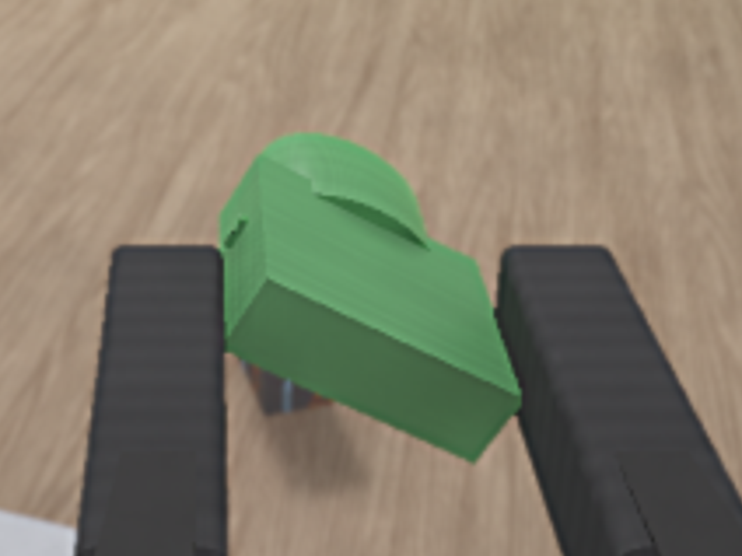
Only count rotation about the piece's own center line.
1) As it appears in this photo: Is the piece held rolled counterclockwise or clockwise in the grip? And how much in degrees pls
29° clockwise
